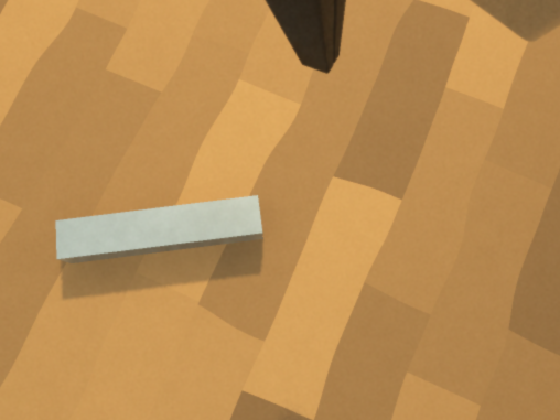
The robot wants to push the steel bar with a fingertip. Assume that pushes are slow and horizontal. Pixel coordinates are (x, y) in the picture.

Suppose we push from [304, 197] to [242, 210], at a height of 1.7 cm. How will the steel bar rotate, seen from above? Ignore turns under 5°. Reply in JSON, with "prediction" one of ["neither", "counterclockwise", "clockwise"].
{"prediction": "neither"}
